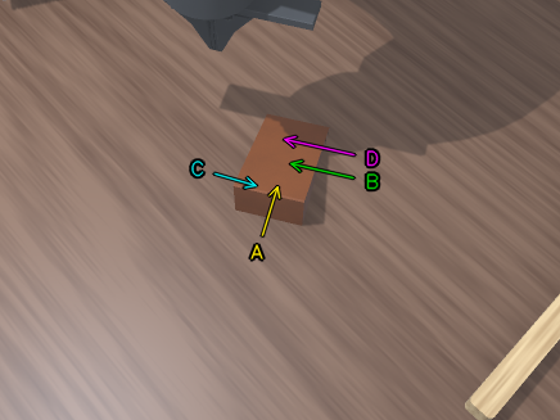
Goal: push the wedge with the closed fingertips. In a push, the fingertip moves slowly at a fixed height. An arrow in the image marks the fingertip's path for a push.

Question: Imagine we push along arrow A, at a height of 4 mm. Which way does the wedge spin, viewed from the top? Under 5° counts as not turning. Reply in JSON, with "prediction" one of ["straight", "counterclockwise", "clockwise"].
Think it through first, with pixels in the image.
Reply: The push goes from (262, 235) to (277, 186).
In the image, it goes mostly up.
The center of mass is at (279, 173). Projected to the push's height, it's at (279, 179).
The push's line passes through the center of mass.
Pushing up, through the center of mass, slides it with almost no turn.
Answer: {"prediction": "straight"}
